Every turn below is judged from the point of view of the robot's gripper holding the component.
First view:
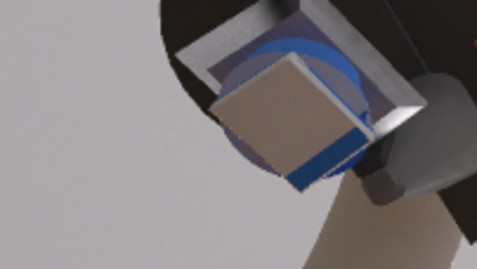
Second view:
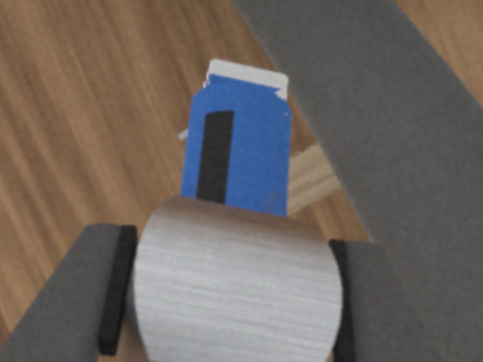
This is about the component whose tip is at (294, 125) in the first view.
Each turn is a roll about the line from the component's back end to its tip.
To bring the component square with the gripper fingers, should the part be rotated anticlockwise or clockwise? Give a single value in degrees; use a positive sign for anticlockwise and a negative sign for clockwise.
+11
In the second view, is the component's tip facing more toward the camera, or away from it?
away
